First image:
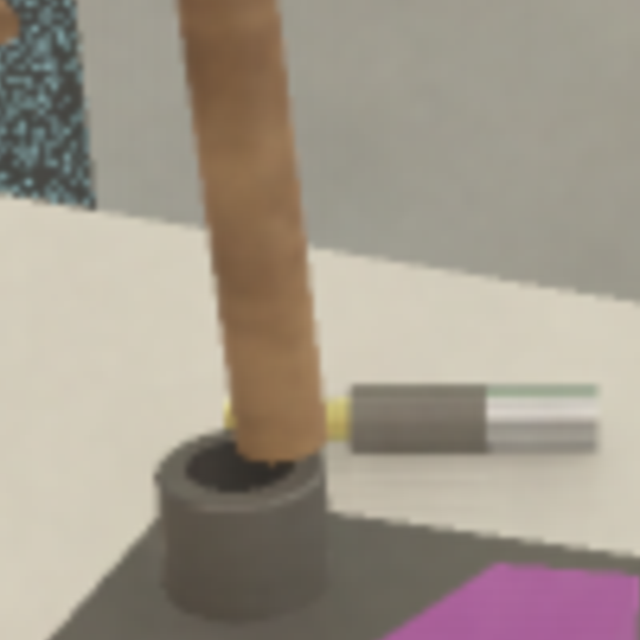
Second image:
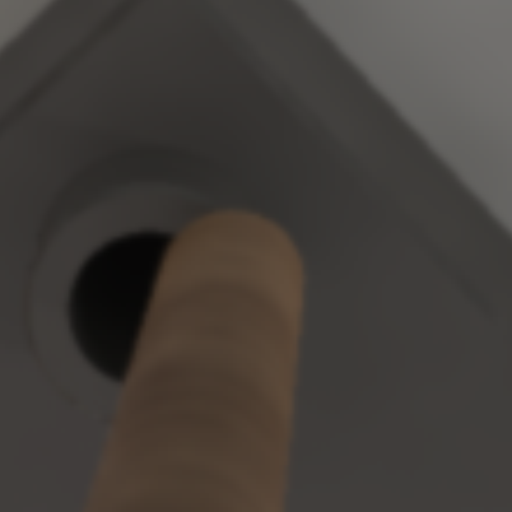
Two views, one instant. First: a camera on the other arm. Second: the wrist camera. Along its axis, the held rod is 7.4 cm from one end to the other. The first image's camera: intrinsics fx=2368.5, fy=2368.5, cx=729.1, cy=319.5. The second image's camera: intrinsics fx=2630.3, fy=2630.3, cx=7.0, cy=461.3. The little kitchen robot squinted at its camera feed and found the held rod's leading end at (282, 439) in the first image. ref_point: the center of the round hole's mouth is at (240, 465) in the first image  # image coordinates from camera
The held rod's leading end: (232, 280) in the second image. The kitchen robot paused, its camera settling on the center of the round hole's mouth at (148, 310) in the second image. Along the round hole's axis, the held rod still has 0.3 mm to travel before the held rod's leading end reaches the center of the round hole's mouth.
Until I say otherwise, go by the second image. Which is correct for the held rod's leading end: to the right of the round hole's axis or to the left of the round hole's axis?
right

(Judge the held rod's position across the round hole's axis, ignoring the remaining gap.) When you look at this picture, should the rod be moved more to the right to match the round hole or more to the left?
left

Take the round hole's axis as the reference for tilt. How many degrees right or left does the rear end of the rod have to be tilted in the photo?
3° right.

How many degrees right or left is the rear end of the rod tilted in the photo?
3° left.

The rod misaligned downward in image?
No

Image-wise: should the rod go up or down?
Down
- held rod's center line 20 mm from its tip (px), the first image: (255, 220)
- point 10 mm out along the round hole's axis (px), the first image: (232, 356)
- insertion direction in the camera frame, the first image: [-0.02, 0.90, 0.44]
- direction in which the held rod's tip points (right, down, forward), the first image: [0.02, 0.89, 0.46]
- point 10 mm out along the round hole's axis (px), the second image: (143, 359)
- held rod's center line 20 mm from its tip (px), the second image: (212, 379)
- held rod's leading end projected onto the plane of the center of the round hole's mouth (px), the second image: (232, 278)
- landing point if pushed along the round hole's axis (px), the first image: (282, 442)
